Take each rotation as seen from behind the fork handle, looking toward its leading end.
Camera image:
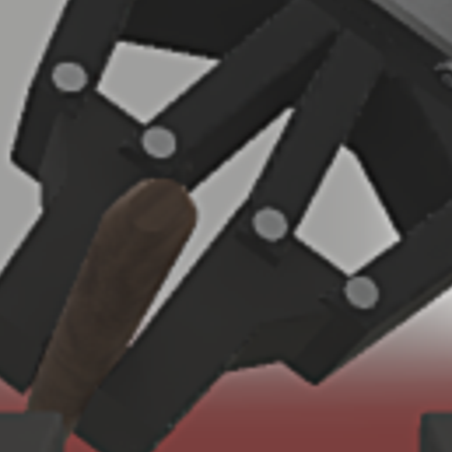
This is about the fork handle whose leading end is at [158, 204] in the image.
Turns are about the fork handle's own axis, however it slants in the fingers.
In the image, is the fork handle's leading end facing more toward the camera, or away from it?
toward
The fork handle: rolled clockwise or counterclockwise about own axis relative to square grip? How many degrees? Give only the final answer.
9° counterclockwise
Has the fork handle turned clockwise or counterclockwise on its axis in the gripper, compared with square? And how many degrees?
9° counterclockwise
